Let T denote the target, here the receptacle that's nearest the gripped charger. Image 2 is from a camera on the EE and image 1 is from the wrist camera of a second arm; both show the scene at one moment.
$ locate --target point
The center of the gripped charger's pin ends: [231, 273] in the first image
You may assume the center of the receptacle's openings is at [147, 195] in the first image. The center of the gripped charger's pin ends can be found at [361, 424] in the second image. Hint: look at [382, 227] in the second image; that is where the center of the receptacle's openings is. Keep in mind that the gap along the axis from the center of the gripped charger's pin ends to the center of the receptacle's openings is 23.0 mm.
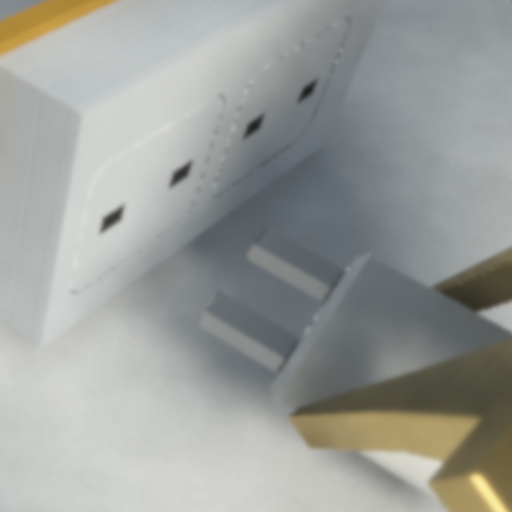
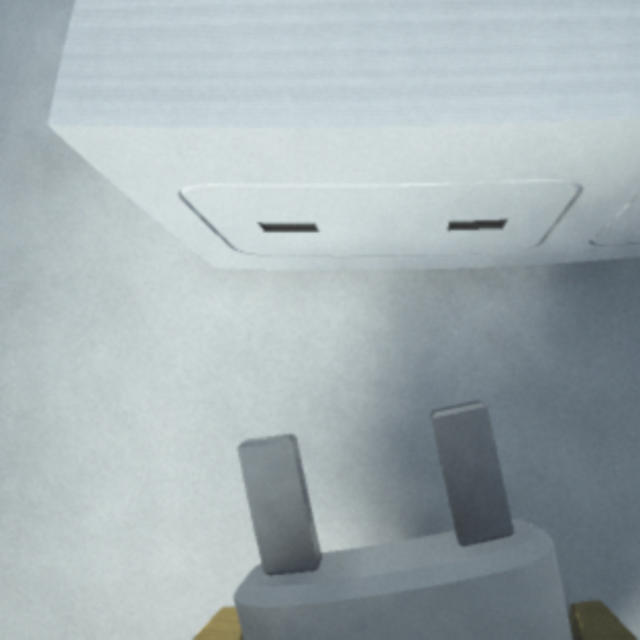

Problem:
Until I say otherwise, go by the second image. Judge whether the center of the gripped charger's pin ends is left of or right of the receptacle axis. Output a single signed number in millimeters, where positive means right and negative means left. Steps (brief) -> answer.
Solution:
Tip at [361, 424], receptacle at [382, 227]
Gap along the axis ≈ 23.0 mm
Pushed straight in, it lands at [361, 233]
Its miss has a component of 21.2 px left
Scale that way ≈ 8.45 px/mm
Offset = 21.2 / 8.45 = 2.5 mm
Answer: -2.5
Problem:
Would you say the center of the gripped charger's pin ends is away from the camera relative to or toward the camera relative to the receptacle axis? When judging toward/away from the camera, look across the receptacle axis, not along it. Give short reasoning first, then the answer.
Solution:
The second image: tip at [361, 424], receptacle at [382, 227]
The first image: tip at [231, 273], receptacle at [147, 195]
Let g be the gap along the axis, d the offset away from the second image's camera, and s the offset to the right in the second image
s ≈ -2.5 mm
In the second image it looks 23.0 mm out along the axis: 0.97 g + 0.25 d = 23.0
In the first image it looks 3.9 mm across the axis (down is positive): 0.78 d - 0.63 s = 3.9
Solving: g = 22.9 mm, d = 3.0 mm
Answer: away
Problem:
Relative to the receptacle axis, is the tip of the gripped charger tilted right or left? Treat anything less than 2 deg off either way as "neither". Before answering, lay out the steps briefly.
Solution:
Tip at [361, 424]
20 mm back along its center line: [395, 581]
If it were straight, that would be at [362, 589]
The difference has a component of 33.0 px right
At about 8.97 px/mm, that's 33.0 / 8.97 = 3.7 mm
Its rear end leans asin(3.7 / 20) = 11° that way, so its tip points left
Answer: left
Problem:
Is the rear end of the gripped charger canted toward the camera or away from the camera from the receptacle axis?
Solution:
away
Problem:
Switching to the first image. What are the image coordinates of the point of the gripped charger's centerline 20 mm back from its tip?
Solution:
[330, 330]
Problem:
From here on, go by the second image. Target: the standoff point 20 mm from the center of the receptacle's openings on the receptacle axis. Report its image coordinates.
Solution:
[384, 398]
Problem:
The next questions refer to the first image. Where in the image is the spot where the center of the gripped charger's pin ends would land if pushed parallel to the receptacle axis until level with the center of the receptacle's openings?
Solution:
[136, 212]
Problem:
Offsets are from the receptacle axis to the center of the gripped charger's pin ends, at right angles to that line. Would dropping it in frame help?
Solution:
No
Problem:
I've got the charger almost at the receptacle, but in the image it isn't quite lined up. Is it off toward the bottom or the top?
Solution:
bottom
